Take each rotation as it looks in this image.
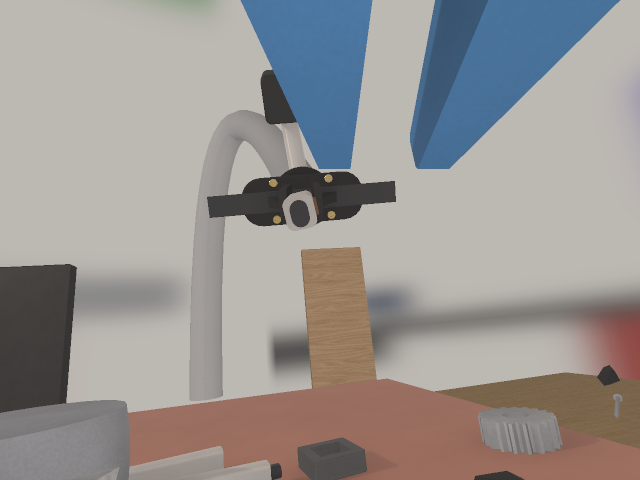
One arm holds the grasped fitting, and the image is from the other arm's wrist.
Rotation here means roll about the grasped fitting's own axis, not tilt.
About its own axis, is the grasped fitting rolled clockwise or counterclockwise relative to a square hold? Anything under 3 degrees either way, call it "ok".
Counterclockwise
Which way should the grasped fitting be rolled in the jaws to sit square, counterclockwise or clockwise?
Clockwise
